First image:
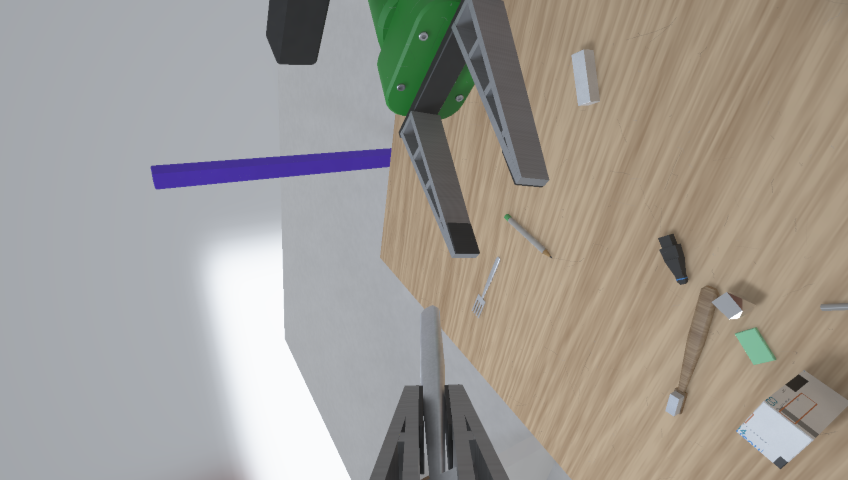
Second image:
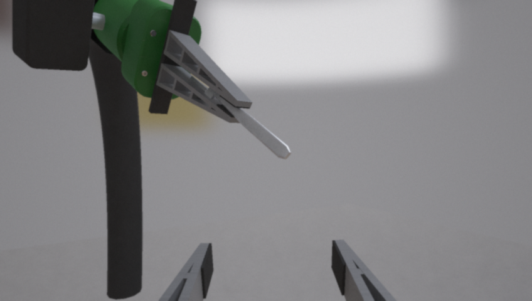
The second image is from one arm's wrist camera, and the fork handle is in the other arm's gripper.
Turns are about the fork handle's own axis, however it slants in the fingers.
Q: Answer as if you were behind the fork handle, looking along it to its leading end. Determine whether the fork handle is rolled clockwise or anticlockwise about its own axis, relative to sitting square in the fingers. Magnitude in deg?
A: anticlockwise, 27 degrees

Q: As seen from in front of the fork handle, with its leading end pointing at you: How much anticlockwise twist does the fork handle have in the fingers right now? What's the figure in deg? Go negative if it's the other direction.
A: -27

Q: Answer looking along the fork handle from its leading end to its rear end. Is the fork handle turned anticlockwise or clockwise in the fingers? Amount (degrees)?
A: clockwise, 27 degrees
